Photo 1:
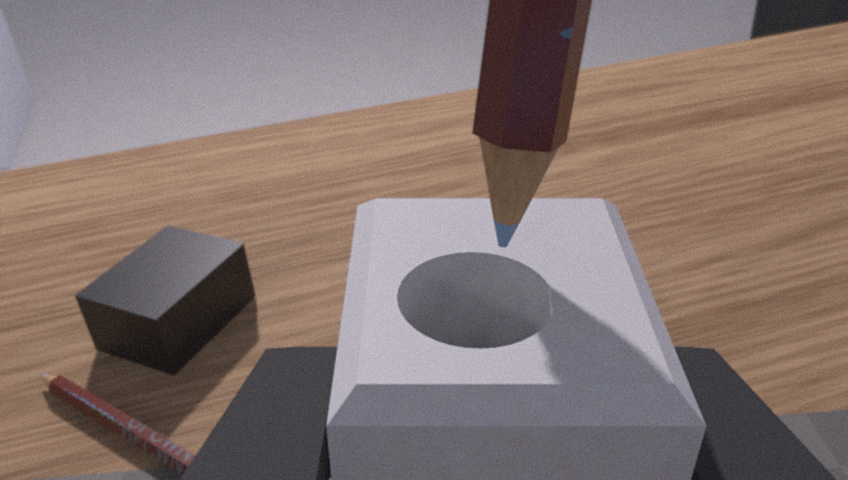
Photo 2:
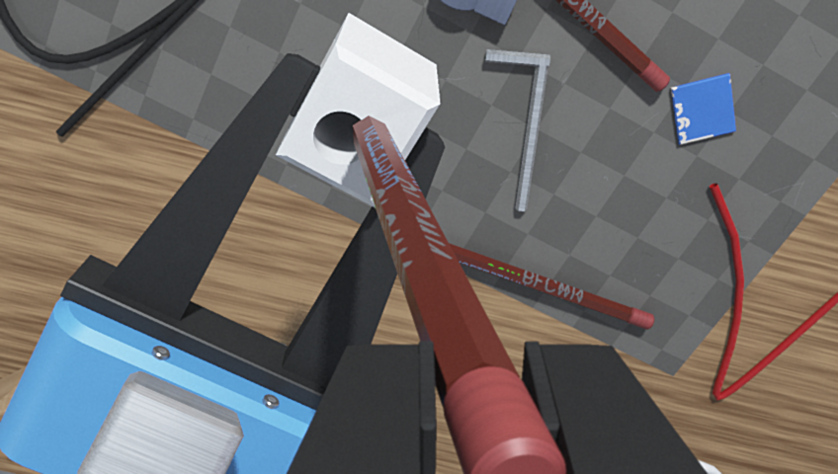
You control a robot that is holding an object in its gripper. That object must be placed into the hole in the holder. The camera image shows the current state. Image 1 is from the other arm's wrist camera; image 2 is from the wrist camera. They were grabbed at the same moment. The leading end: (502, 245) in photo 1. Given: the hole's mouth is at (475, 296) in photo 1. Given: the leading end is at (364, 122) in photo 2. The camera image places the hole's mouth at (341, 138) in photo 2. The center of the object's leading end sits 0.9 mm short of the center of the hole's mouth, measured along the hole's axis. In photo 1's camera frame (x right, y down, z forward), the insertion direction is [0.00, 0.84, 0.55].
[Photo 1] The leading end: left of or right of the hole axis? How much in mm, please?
right, 2.3 mm

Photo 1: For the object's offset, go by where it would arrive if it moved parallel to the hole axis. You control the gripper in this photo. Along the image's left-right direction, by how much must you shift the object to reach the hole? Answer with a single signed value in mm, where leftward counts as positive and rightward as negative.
+2.3 mm

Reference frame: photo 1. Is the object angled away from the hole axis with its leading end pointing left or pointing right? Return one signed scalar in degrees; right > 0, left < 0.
-5

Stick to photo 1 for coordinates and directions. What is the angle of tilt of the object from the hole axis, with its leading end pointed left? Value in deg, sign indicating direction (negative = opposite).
5

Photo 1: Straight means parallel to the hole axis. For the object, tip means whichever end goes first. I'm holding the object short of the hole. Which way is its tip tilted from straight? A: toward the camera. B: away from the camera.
A

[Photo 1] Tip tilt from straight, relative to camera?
9° toward the camera.

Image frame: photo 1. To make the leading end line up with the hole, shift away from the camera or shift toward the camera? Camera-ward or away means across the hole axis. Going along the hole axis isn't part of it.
toward

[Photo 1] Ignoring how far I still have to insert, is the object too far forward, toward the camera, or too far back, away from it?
It's too far back.
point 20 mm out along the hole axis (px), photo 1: (484, 89)
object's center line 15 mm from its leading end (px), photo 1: (526, 95)
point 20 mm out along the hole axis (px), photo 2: (333, 167)
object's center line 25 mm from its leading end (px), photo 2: (376, 149)
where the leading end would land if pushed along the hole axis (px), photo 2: (364, 121)
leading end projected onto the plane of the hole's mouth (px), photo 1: (502, 253)

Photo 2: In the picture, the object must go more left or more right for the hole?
More left

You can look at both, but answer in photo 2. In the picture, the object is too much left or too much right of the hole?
Too much right
